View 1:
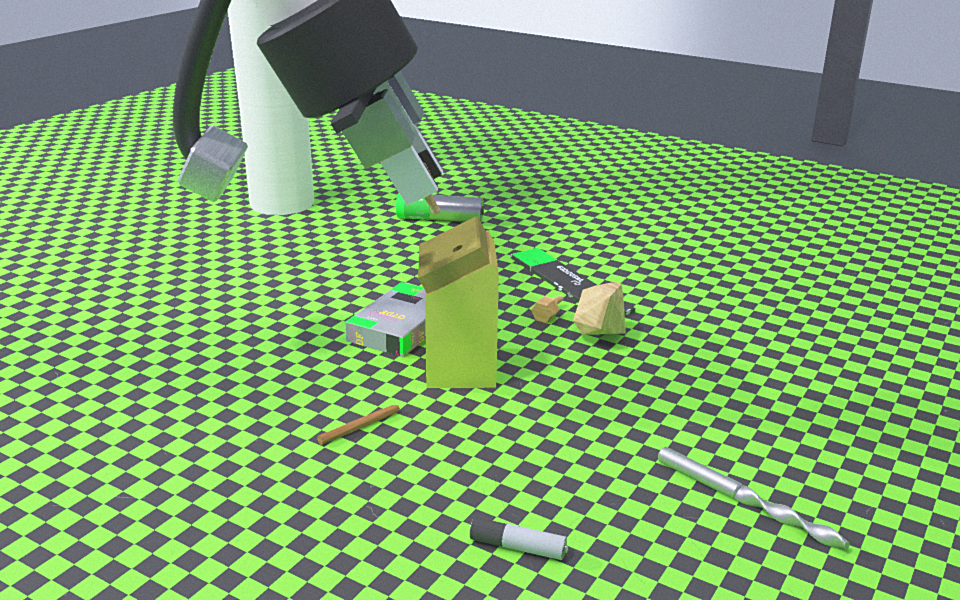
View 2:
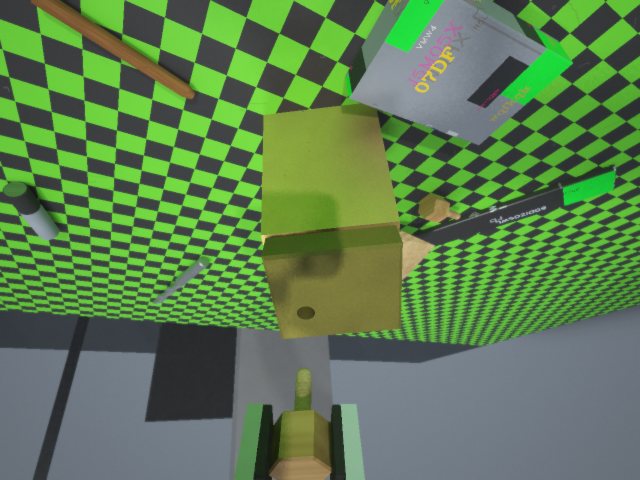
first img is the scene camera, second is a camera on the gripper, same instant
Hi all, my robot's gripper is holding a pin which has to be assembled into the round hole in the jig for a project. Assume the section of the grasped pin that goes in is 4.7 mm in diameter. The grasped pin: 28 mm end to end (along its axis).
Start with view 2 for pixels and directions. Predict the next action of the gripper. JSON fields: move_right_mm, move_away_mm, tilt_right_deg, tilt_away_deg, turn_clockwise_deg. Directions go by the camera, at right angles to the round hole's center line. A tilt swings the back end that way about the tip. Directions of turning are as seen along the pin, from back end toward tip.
{"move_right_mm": 0.1, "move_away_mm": -0.2, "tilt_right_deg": 1, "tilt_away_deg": 0, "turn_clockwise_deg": 0}
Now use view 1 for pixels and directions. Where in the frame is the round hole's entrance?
[457, 248]
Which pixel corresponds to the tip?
[438, 213]
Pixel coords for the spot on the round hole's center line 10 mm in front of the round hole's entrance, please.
[449, 233]
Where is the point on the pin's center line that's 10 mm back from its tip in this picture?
[429, 198]
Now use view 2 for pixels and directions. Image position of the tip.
[304, 369]
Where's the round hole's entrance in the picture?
[305, 313]
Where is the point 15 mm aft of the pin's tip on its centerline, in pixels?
[302, 417]
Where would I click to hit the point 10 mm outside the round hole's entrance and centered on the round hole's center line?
[305, 334]
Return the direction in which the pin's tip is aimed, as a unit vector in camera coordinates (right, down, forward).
[0.00, -0.55, 0.84]
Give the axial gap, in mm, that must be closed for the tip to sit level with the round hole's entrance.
23.5 mm
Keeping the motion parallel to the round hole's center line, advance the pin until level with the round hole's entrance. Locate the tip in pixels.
[305, 313]
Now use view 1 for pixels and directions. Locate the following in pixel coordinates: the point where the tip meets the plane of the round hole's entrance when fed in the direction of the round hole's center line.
[457, 248]
